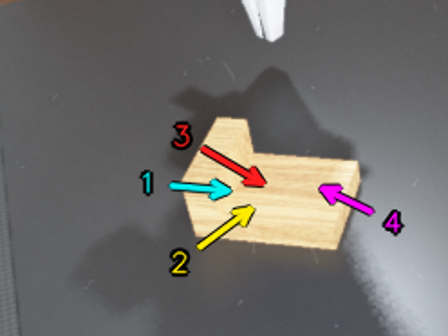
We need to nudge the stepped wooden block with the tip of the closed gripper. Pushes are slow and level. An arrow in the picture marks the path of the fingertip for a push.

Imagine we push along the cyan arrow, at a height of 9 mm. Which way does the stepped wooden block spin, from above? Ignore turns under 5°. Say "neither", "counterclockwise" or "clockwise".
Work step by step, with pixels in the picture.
The push goes from (172, 185) to (227, 190).
In the picture, it goes mostly right.
The center of mass is at (262, 189). Projected to the push's height, it's at (263, 194).
The push's line passes through the center of mass.
Pushing right, through the center of mass, slides it with almost no turn.
Answer: neither
